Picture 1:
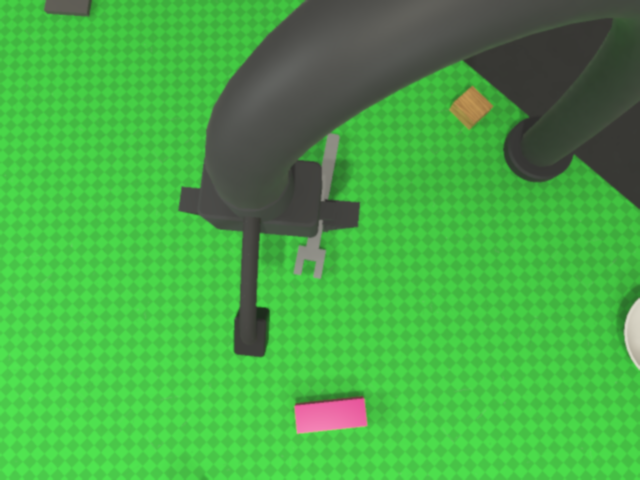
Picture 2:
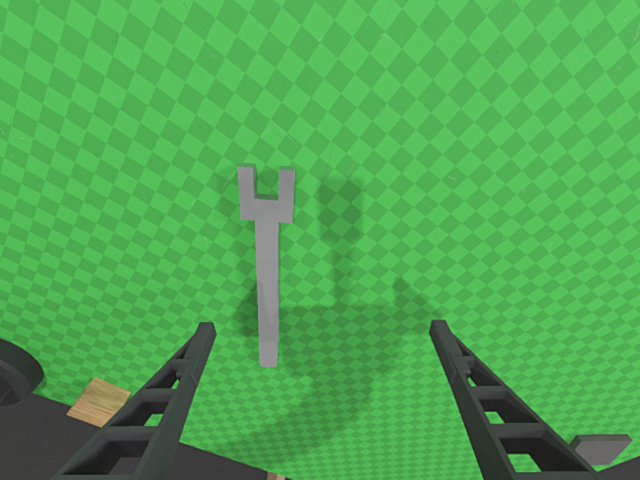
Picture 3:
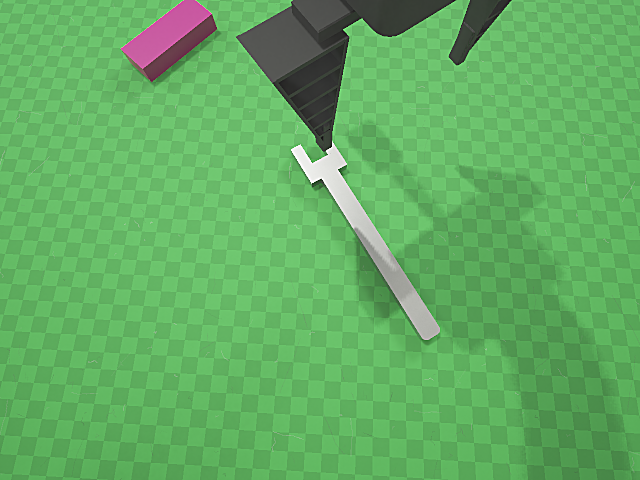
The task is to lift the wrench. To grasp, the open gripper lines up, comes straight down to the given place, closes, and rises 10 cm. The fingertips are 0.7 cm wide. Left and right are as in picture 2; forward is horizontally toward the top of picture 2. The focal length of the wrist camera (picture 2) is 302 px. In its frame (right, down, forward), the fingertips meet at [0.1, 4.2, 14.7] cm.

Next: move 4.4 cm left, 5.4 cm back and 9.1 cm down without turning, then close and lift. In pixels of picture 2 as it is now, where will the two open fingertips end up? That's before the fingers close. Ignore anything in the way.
[207, 290] and [331, 289]

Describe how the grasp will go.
It's held firmly, and lifts cleanly.

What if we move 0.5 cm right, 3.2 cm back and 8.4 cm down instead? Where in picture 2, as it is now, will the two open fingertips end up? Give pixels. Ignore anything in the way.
[261, 275] and [394, 273]

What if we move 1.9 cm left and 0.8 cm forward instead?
[171, 316] and [391, 313]

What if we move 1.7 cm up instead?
[204, 357] and [441, 354]

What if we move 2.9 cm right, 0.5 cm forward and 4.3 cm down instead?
[283, 267] and [457, 265]
